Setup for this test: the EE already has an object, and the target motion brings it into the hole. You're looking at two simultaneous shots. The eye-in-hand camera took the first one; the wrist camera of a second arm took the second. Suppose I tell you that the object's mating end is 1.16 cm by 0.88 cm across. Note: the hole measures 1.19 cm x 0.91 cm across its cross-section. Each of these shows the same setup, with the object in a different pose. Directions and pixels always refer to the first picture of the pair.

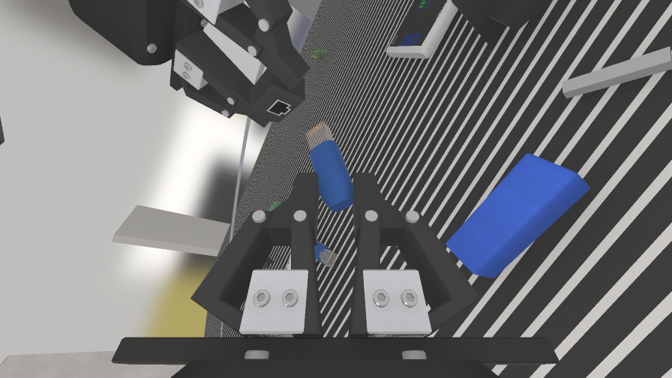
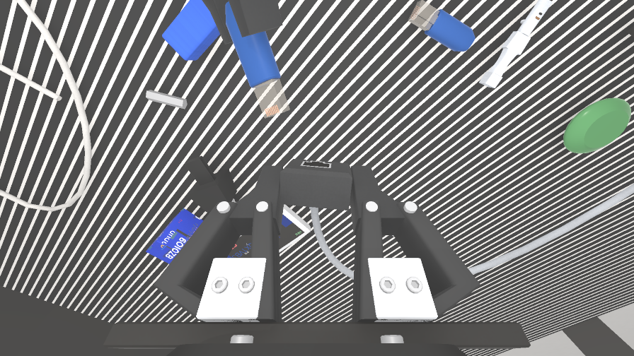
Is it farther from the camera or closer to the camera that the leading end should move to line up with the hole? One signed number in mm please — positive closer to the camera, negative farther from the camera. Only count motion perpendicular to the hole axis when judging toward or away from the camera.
-11.8
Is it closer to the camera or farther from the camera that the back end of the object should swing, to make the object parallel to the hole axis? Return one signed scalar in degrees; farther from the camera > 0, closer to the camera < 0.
+19
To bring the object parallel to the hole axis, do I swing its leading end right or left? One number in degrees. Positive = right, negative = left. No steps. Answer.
+9
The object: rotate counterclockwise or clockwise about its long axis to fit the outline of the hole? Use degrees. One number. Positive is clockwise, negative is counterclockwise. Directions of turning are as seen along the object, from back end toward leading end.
-19
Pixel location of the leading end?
[317, 130]
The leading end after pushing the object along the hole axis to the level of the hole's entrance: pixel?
[316, 97]

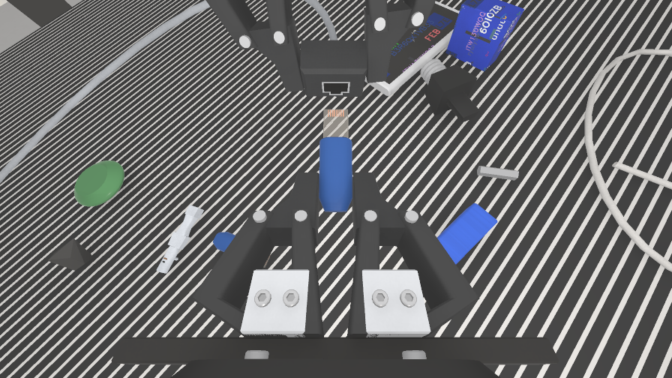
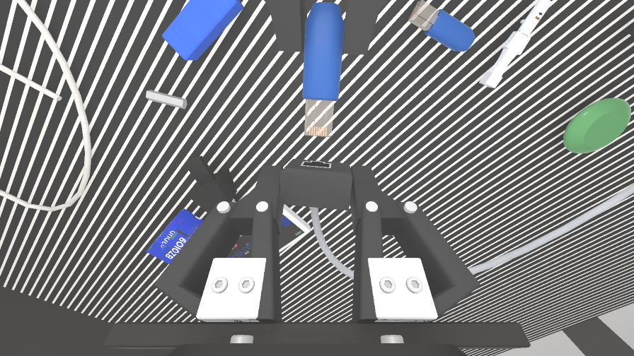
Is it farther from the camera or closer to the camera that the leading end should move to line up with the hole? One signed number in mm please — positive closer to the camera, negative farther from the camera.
0.0
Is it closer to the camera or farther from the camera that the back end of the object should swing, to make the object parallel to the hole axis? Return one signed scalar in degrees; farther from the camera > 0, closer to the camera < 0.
0
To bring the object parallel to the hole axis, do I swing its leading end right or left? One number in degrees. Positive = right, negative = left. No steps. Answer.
0
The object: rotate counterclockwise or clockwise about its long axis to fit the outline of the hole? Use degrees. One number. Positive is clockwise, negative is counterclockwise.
0
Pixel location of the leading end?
[335, 112]
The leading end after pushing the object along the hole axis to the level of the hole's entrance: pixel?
[335, 87]

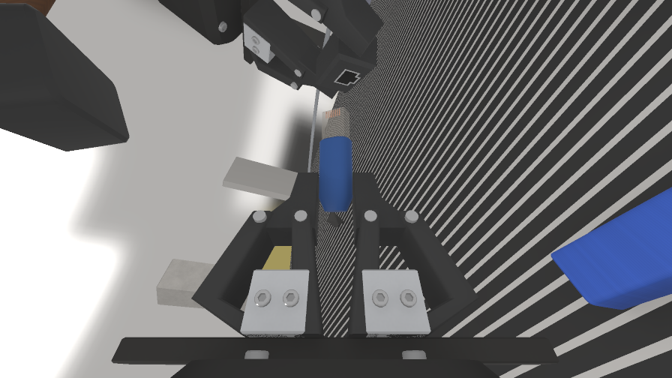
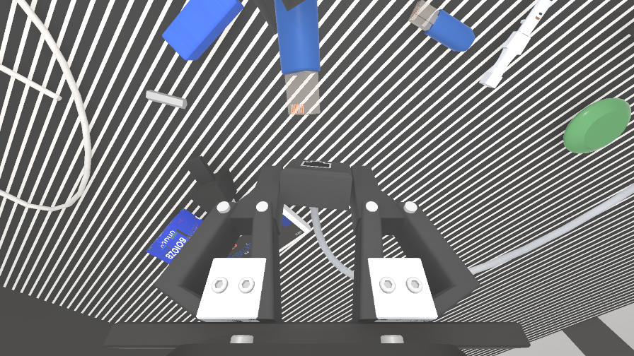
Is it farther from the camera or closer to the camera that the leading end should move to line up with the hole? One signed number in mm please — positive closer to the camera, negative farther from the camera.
-8.6
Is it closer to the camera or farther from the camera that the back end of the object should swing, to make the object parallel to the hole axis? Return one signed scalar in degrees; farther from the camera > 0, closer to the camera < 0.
+7
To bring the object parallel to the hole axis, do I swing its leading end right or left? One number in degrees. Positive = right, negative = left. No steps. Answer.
+1
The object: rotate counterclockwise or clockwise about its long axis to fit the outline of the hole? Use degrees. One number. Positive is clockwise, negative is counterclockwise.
-39
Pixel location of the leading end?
[335, 112]
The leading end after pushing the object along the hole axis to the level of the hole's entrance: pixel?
[336, 68]

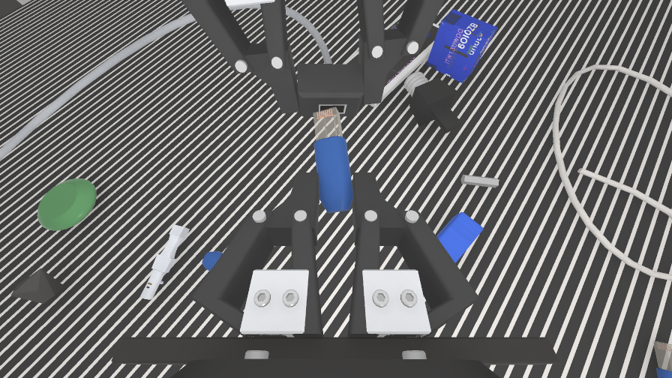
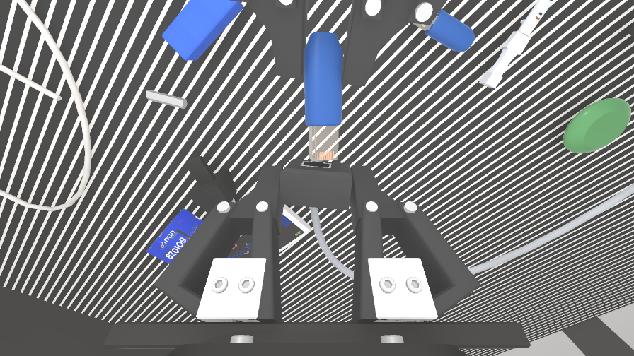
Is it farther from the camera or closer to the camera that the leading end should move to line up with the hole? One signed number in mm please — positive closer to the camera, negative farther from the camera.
-2.7
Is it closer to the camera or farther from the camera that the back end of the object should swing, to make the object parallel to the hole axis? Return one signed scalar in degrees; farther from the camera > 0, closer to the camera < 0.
0
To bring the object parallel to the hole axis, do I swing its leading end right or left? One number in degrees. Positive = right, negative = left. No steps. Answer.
+4
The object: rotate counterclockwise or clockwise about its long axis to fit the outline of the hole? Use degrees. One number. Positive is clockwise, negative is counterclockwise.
+21
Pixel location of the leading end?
[326, 112]
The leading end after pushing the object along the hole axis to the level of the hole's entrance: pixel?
[326, 106]
